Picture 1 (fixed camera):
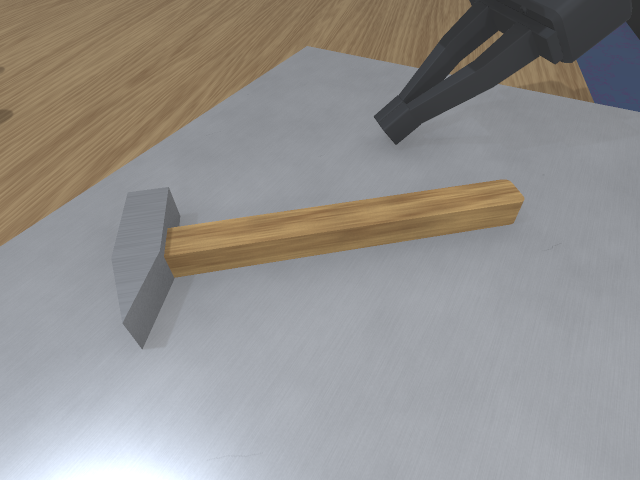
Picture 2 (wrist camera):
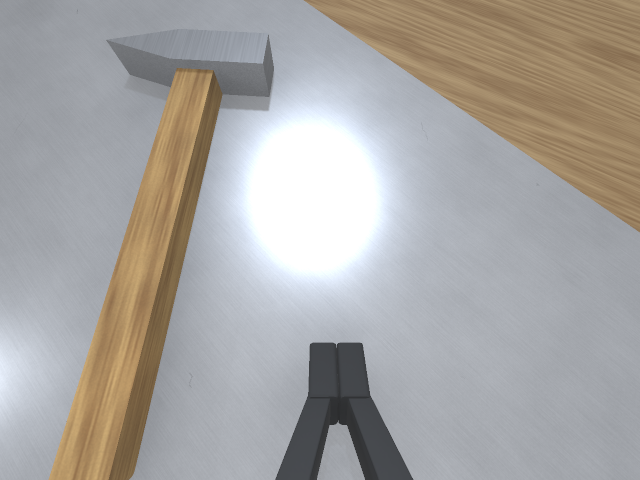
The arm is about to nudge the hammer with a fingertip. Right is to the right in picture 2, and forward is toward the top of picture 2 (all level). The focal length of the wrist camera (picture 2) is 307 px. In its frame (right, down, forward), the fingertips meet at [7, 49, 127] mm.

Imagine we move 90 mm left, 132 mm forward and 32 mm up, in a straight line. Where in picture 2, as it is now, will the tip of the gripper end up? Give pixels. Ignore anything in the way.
[141, 54]

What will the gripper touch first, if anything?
Nothing

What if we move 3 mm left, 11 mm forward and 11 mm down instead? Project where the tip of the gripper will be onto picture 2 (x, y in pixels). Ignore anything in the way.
[327, 331]

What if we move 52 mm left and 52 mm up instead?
[141, 359]
